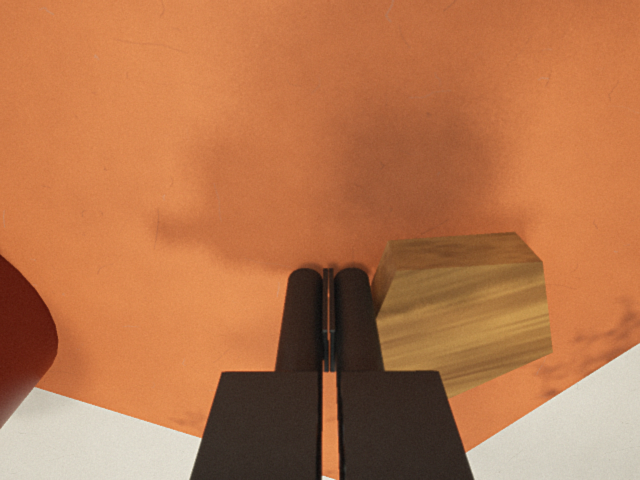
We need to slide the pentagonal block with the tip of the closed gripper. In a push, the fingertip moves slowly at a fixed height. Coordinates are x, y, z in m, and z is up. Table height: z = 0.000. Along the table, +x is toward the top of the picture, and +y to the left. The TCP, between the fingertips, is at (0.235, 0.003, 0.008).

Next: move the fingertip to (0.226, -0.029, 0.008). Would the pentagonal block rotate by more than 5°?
No
